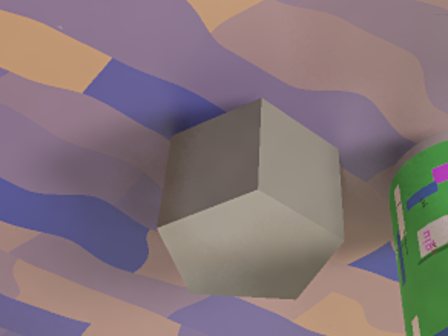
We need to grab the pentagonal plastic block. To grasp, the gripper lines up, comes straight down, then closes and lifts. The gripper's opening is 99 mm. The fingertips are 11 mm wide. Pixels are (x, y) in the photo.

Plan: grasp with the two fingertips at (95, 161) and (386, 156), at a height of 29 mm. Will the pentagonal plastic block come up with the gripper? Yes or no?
No
